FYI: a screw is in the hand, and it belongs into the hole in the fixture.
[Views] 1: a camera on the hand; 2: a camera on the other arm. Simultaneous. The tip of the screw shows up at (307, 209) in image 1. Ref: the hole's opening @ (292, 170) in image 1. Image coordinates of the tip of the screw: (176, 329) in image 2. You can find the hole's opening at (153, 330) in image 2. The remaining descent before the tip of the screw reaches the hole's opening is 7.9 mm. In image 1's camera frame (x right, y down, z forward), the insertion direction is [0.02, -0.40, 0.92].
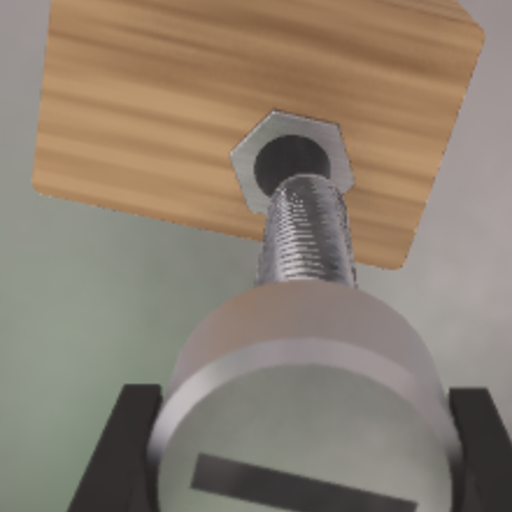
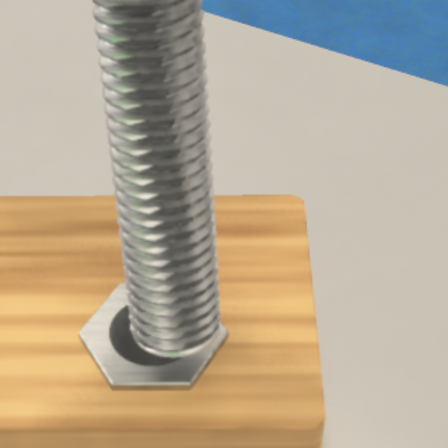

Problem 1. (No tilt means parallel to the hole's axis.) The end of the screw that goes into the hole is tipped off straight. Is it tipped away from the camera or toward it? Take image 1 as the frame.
away

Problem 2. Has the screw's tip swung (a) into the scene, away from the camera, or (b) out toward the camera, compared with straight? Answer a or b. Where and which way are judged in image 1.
a

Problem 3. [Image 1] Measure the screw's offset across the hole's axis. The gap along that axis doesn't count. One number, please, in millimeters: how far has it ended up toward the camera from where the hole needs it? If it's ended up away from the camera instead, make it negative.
-7.1 mm

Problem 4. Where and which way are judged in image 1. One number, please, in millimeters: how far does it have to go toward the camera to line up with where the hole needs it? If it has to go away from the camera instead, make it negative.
+7.1 mm

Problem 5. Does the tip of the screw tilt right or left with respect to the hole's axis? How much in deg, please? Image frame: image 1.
right, 1°

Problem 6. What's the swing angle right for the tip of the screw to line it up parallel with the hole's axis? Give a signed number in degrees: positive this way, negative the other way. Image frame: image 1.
-1

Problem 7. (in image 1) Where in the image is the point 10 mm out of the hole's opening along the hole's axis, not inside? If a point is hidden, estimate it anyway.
(291, 187)

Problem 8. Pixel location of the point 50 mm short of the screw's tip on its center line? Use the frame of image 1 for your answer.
(306, 295)

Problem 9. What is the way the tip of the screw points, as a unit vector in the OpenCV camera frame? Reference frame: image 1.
[0.03, -0.23, 0.97]

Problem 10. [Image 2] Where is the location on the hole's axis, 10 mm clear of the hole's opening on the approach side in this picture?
(151, 302)

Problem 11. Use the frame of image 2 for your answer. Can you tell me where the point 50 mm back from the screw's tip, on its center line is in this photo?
(158, 131)

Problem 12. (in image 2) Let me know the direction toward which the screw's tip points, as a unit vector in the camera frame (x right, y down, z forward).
[0.05, 0.81, 0.59]

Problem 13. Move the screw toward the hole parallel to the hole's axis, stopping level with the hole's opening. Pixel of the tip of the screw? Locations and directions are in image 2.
(177, 351)

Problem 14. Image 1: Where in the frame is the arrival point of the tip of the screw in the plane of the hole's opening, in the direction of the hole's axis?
(307, 194)

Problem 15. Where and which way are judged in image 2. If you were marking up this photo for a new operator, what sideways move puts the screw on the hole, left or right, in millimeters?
Left, 5.1 mm

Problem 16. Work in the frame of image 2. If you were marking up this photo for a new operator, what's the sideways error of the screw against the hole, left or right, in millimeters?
Right, 5.1 mm
